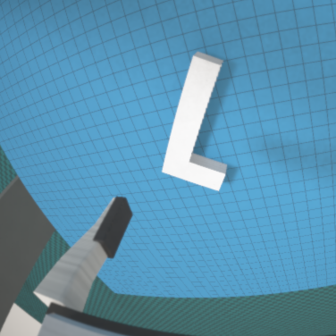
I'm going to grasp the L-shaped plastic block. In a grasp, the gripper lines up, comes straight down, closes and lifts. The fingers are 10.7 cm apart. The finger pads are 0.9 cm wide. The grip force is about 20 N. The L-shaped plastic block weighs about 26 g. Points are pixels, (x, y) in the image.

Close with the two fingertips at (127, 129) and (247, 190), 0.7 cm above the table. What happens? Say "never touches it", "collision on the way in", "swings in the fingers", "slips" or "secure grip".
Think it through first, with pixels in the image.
Way in: clear.
The fingers overlap it by 0.5 cm from their tips.
Width at the pads: 4.8 cm
Once gripped, the pads press on it about 5° from head-on.
Weight: about 26 g
Center of mass: (192, 133), 2.7 cm horizontally from the middle of where it's gripped
The pads can hold that.
Answer: secure grip
